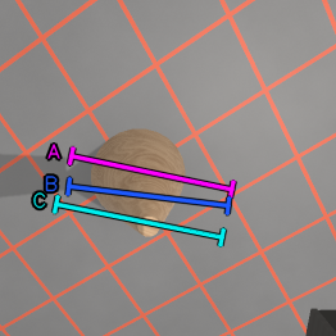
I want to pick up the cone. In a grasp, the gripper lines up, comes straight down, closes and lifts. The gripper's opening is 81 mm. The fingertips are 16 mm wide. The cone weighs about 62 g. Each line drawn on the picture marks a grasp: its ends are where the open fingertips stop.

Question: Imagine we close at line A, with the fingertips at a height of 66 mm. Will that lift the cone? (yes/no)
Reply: no
